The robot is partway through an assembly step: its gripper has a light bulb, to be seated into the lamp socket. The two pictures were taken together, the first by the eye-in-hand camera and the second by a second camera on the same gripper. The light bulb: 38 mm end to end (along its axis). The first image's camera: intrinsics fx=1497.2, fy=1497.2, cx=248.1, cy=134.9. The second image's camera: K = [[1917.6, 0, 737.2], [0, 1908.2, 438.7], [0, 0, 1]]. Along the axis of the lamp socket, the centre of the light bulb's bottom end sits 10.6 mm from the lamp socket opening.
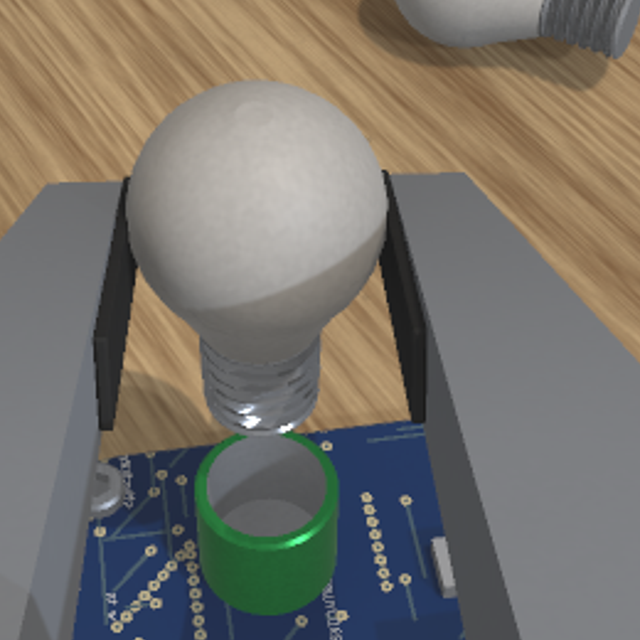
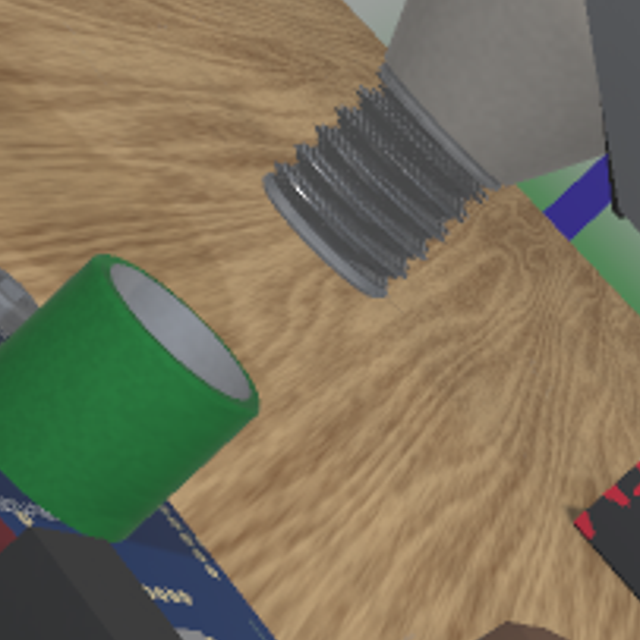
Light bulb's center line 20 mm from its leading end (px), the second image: [531, 42]
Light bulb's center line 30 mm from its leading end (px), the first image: [255, 180]
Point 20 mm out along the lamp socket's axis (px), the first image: [263, 362]
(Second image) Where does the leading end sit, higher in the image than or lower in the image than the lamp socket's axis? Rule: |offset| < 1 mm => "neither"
Lower
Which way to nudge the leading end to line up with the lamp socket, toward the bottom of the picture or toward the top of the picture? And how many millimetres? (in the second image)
Up, 2 mm
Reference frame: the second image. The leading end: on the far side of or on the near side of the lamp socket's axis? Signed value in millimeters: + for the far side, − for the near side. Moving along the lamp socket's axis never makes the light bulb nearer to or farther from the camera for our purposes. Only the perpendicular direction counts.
3
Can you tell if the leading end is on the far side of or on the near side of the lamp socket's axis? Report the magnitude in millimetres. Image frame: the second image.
Far side, 3 mm
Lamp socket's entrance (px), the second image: [181, 331]
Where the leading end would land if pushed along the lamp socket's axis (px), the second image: [210, 344]
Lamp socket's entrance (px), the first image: [266, 484]
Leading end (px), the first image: [261, 392]
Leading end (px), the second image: [320, 240]
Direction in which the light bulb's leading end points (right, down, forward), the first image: [0.02, 0.74, 0.68]
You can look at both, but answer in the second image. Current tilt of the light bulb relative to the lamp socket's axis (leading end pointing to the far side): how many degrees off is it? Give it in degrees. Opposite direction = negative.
0
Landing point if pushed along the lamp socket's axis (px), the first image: [263, 454]
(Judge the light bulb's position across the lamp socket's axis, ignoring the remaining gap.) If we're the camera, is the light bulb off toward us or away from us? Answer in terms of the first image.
away from us
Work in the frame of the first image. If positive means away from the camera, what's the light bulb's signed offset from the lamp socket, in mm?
+4 mm
